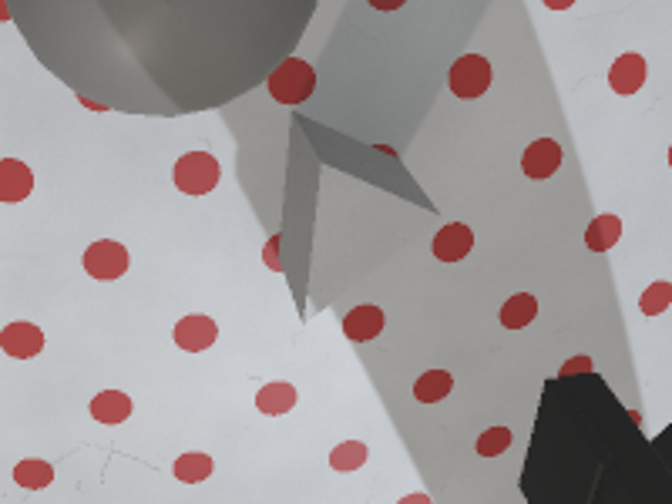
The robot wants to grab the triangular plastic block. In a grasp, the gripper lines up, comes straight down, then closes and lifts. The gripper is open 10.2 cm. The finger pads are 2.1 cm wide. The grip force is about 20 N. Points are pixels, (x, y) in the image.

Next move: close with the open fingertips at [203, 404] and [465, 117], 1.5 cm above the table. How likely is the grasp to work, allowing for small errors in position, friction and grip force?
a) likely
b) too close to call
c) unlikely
b
